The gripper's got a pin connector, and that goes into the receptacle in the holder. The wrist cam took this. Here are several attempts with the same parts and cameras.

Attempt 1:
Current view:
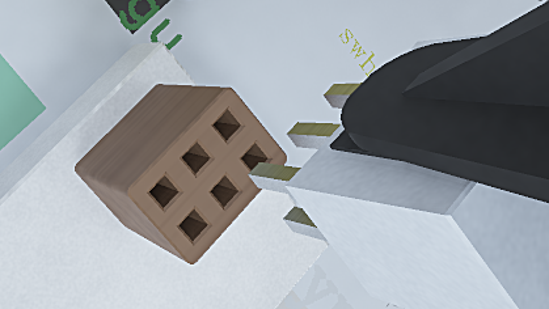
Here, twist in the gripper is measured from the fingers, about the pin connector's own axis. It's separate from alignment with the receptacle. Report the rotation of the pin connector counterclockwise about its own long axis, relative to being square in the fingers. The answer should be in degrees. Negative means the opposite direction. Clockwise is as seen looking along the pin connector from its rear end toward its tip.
0
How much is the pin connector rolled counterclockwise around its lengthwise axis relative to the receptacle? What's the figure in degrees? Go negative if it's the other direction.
-2
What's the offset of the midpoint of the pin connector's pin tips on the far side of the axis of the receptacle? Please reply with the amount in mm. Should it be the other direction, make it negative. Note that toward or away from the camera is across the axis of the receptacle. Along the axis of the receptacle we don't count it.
+0.5
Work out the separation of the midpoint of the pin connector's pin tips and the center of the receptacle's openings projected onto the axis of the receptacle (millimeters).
25.7

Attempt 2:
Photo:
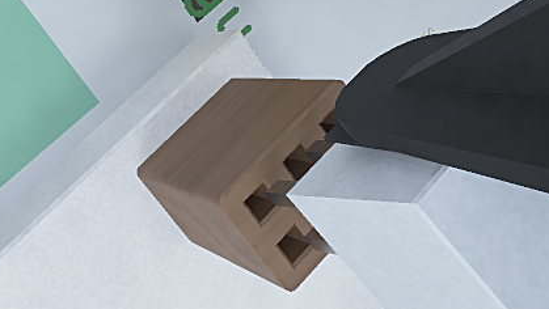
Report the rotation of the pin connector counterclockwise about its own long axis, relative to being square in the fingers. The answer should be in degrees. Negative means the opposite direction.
0
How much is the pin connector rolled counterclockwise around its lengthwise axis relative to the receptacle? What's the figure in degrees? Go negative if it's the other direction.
0
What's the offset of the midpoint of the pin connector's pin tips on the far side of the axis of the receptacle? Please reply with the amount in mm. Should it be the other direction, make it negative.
+0.4
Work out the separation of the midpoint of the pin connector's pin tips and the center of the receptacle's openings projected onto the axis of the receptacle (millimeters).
2.6

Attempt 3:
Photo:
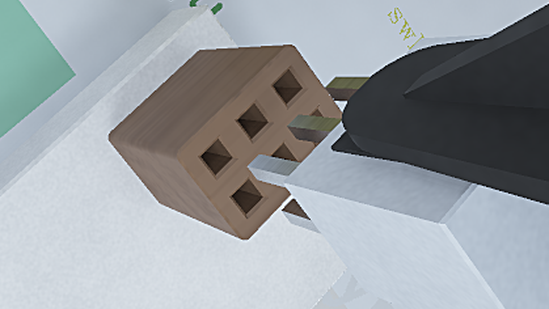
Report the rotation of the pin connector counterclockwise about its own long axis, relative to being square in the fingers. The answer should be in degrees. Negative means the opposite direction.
0
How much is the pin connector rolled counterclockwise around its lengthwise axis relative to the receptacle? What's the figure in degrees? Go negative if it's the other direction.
0
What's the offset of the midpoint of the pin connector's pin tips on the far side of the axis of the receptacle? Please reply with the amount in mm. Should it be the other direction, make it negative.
0.0
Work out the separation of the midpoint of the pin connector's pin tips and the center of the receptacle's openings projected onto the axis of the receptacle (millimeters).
11.0

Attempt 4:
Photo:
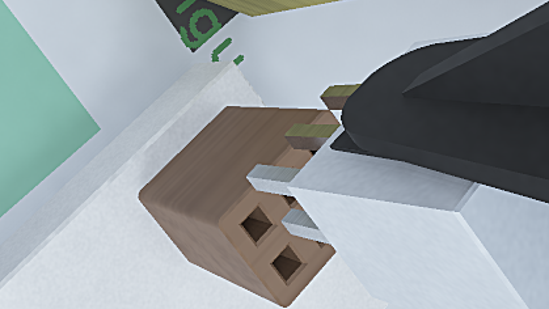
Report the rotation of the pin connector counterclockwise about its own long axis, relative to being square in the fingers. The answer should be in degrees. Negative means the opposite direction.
0
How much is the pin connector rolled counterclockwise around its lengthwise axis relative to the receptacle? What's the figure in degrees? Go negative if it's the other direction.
0
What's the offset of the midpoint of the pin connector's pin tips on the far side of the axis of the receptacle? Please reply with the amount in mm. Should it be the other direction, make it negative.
-8.1
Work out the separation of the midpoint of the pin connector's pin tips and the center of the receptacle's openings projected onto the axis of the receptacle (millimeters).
9.7

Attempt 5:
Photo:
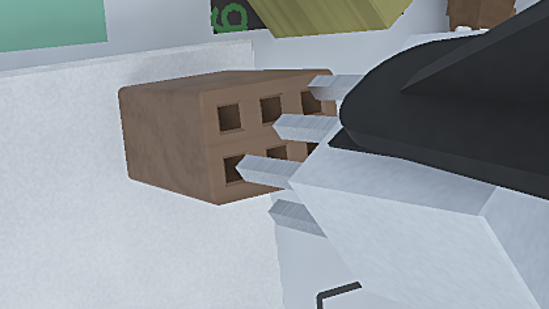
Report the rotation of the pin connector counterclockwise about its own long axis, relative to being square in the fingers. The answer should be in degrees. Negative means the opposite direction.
0
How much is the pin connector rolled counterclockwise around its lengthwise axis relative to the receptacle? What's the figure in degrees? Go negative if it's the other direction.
+32
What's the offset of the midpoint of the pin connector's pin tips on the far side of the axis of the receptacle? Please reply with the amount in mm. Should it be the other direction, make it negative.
-7.7
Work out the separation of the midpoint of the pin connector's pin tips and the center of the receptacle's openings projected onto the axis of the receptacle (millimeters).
15.1

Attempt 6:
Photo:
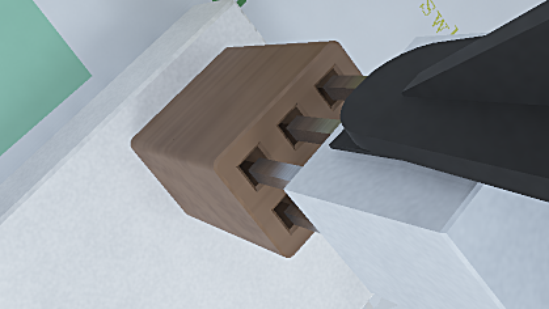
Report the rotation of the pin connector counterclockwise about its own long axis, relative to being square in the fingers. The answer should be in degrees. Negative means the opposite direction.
+3
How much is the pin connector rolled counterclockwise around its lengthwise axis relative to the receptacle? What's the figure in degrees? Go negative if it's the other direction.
+2
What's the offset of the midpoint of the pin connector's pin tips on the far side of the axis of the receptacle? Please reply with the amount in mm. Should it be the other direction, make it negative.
-0.1
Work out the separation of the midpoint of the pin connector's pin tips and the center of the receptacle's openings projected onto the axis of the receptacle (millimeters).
0.1

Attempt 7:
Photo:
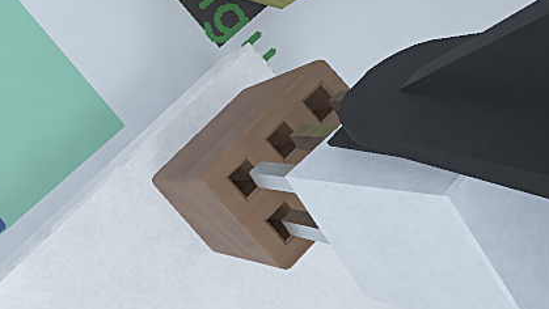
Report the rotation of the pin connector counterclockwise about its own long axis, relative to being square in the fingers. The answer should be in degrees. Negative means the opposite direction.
-5
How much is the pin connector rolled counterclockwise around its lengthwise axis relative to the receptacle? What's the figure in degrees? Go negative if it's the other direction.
-4
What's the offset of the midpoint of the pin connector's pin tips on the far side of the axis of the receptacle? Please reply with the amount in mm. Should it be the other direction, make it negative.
-0.3
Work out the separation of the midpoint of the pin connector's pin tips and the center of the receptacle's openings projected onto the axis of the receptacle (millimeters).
3.9

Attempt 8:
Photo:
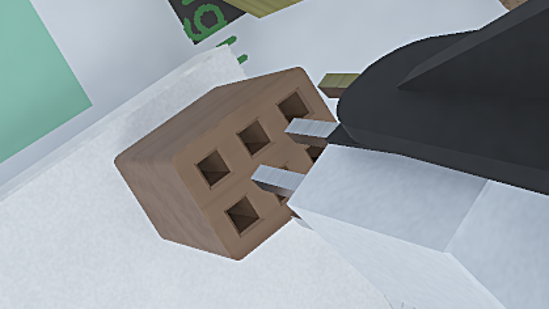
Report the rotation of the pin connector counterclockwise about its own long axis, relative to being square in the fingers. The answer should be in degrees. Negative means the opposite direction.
+9
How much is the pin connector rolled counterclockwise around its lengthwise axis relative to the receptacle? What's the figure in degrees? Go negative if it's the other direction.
+18
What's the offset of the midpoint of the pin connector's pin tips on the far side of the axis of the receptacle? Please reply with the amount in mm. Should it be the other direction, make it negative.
+2.0
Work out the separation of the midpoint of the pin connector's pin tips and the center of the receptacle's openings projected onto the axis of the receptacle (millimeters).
8.7
